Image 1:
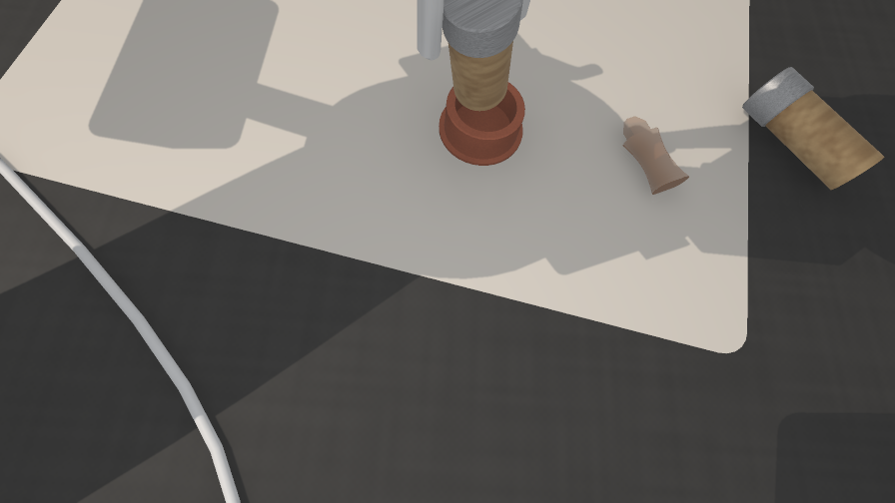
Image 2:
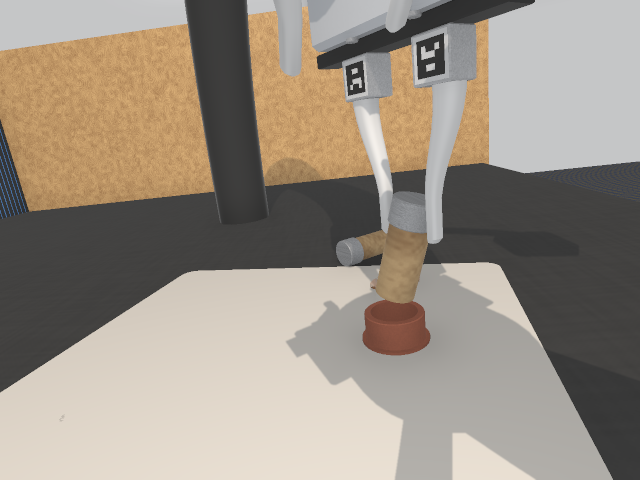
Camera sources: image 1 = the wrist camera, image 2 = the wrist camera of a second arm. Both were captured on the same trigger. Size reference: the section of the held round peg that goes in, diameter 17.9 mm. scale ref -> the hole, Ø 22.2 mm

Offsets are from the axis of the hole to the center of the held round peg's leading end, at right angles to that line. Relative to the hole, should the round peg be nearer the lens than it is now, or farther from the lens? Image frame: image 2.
Farther

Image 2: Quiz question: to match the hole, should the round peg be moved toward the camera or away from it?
Away from it

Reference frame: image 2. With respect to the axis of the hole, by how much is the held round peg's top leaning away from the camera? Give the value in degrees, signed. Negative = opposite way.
-5.8

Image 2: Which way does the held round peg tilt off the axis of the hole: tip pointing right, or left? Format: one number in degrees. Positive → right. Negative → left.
-14.8

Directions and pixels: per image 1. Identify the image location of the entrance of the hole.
[486, 105]

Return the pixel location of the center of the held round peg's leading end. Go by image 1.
[480, 85]

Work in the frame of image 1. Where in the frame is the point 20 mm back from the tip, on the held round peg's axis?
[480, 51]

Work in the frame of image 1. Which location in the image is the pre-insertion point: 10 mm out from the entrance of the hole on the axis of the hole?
[490, 85]

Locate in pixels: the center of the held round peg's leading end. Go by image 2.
[394, 292]

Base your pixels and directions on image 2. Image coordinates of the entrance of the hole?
[393, 310]

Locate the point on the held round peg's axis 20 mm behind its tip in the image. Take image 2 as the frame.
[403, 253]

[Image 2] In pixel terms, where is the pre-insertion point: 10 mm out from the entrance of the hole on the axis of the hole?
[392, 291]

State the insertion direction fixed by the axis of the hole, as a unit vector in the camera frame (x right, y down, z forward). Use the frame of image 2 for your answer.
[0.11, 0.96, 0.27]

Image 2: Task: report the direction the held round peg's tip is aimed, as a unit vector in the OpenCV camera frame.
[-0.13, 0.91, 0.39]

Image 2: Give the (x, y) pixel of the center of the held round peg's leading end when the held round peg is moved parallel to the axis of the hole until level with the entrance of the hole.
[396, 313]

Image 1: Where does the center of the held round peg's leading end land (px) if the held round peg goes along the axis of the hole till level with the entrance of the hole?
[476, 106]

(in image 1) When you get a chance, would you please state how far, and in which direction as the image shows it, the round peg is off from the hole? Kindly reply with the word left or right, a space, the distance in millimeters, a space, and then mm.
left 3.3 mm

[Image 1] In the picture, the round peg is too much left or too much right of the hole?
Too much left
